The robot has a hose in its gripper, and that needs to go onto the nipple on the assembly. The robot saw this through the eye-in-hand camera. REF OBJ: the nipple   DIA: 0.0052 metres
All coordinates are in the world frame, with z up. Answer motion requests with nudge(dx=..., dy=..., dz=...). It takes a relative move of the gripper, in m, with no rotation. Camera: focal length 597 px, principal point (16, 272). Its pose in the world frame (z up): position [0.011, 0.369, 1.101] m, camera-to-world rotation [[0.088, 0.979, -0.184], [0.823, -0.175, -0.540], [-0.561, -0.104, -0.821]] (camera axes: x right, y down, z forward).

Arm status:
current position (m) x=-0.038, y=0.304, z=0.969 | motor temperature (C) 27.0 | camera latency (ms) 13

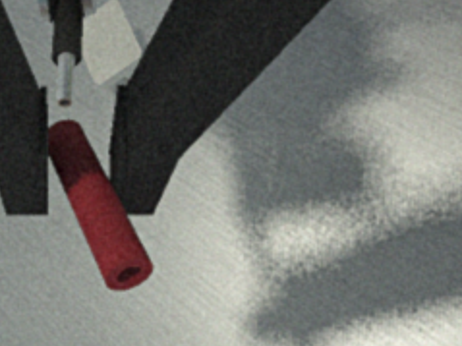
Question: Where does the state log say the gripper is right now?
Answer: x=-0.038, y=0.304, z=0.969

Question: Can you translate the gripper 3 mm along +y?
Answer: nudge(dx=0.000, dy=0.003, dz=0.000)

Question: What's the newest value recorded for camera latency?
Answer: 13 ms

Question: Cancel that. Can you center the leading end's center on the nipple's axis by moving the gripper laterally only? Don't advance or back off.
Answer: nudge(dx=0.001, dy=-0.002, dz=-0.003)
